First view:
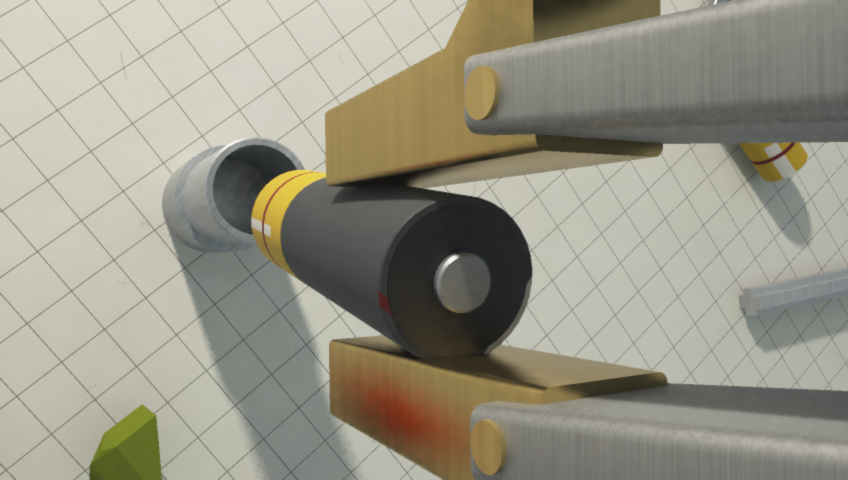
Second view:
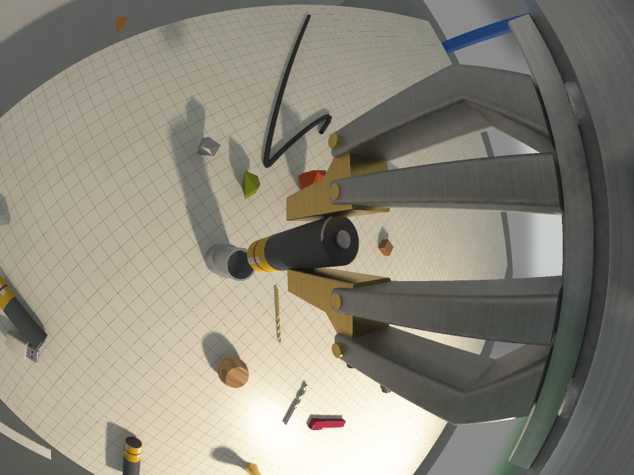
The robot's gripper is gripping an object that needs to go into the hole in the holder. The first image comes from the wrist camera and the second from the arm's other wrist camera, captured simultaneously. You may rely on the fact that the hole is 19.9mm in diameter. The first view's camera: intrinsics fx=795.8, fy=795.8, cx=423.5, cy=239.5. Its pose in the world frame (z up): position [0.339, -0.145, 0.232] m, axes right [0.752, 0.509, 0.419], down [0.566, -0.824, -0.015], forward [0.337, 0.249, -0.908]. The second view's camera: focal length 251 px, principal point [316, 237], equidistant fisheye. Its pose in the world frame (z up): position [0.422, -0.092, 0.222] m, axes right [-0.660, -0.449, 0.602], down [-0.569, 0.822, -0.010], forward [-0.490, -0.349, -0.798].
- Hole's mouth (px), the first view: [258, 189]
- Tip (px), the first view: [301, 220]
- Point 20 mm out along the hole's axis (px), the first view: [282, 182]
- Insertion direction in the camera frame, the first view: [-0.42, 0.02, 0.91]
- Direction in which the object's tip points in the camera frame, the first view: [-0.40, -0.12, 0.91]
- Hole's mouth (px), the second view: [241, 264]
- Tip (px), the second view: [261, 255]
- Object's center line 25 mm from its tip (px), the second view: [284, 251]
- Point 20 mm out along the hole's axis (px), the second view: [252, 267]
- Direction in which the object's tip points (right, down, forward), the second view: [-0.61, 0.15, 0.78]
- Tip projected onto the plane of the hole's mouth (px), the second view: [241, 253]
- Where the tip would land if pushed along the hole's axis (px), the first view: [258, 226]
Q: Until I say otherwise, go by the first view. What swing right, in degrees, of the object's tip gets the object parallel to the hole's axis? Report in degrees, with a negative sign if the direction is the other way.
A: -1
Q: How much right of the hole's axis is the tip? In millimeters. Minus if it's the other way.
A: 0
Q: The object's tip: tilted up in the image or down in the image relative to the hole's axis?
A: Up
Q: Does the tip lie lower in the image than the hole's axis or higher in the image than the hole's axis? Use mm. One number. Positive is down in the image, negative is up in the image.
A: 8
